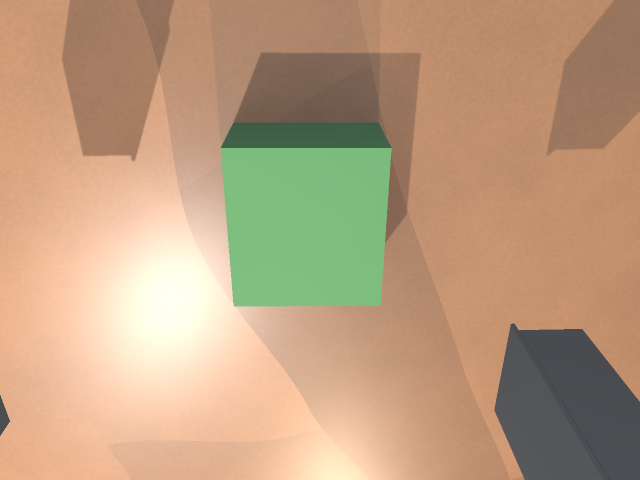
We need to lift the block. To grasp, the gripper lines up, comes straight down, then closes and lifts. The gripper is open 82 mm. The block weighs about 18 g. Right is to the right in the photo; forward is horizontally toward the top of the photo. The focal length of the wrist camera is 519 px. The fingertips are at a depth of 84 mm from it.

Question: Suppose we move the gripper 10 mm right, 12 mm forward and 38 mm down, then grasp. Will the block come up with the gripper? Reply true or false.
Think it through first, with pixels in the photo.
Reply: Open fingertips: (119, 214) and (496, 208)
Their height above the table: 6 mm
Way in: clear.
The fingers overlap it by 13 mm from their tips.
Width at the pads: 30 mm
Once gripped, the pads press on it head-on.
Weight: about 18 g
Center of mass: (306, 213), 1 mm horizontally from the middle of where it's gripped
The pads can hold that.
Answer: true
